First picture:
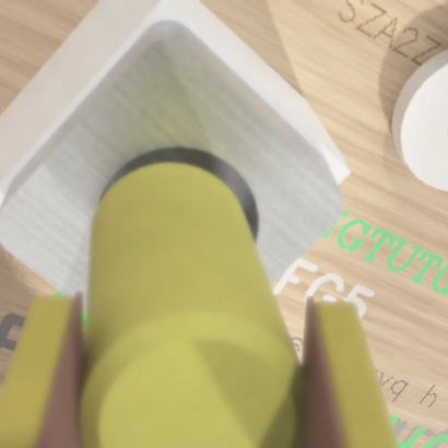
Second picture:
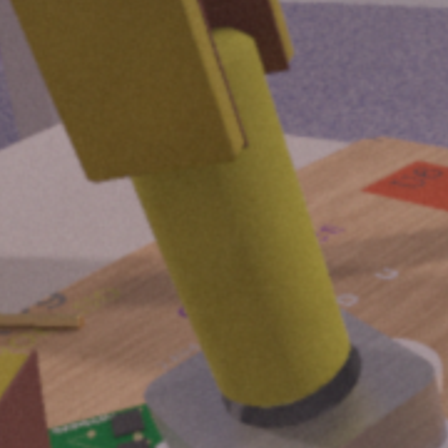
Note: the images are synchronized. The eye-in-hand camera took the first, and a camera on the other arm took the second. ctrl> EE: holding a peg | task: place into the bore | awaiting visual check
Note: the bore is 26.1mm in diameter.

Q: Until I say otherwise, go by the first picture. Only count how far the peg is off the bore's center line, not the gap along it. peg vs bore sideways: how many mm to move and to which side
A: 1.5 mm, right

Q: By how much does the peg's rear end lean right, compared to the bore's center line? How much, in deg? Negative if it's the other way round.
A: 2.6

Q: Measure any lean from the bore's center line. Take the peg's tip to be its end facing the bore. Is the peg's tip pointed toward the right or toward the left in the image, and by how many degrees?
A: Toward the left, 2.6°

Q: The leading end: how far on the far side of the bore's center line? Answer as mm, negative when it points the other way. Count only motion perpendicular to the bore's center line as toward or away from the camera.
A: 0.2

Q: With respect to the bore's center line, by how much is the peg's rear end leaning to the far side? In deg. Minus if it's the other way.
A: -2.3
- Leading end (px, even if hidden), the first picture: [168, 235]
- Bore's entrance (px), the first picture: [177, 225]
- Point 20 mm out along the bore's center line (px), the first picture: [179, 277]
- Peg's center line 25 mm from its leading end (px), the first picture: [178, 298]
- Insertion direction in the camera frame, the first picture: [-0.04, -0.45, 0.89]
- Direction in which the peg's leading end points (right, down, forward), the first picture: [-0.09, -0.41, 0.91]
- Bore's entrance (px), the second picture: [290, 377]
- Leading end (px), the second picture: [285, 368]
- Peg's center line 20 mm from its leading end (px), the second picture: [249, 273]
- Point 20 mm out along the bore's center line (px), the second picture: [259, 286]
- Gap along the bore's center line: 3.3 mm
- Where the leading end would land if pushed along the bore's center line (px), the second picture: [290, 382]
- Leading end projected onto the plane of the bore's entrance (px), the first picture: [168, 227]

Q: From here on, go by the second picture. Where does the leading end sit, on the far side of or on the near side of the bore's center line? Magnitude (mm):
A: 1.4 mm to the near side
